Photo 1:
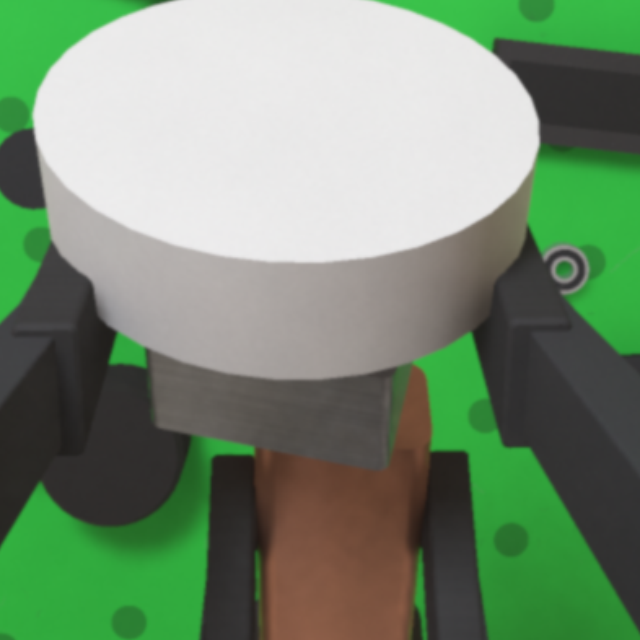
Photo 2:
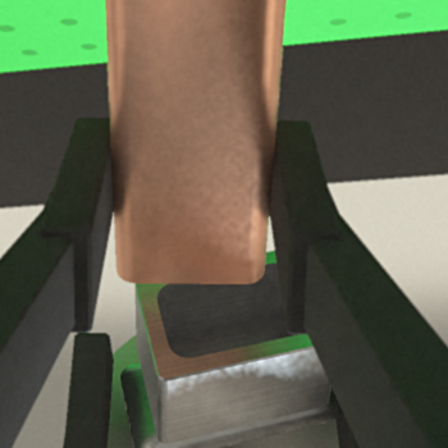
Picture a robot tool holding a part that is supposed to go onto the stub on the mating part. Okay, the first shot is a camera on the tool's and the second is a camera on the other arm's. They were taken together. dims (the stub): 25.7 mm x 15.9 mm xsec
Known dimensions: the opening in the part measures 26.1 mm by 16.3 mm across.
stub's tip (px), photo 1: (342, 405)
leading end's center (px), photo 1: (288, 384)
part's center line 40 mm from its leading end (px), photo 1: (287, 160)
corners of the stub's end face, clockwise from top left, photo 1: (256, 364), (425, 361), (434, 448), (252, 452)
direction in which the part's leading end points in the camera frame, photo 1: [-0.04, 0.82, 0.58]
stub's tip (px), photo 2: (191, 247)
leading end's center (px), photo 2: (234, 307)
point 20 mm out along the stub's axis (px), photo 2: (189, 321)
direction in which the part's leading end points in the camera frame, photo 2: [0.04, -0.84, -0.54]
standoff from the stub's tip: 10.2 mm
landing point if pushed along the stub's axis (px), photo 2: (236, 268)
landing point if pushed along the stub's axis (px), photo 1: (288, 432)

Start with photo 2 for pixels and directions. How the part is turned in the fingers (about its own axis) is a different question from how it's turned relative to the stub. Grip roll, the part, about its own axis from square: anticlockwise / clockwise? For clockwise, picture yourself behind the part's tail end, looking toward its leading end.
clockwise

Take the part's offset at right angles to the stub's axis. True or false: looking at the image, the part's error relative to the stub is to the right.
True

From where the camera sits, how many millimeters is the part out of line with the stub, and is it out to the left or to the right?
8.1 mm, to the right

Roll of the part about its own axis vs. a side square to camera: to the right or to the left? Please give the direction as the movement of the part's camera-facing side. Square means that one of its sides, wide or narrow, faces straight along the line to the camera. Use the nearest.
right

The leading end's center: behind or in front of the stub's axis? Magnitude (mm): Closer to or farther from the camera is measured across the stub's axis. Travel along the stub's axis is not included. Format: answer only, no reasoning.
in front, 4.4 mm

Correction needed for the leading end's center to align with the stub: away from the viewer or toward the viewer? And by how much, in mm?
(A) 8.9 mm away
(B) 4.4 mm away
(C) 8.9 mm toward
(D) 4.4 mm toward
B

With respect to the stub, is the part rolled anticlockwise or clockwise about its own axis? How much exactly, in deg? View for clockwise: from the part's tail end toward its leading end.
clockwise, 14°
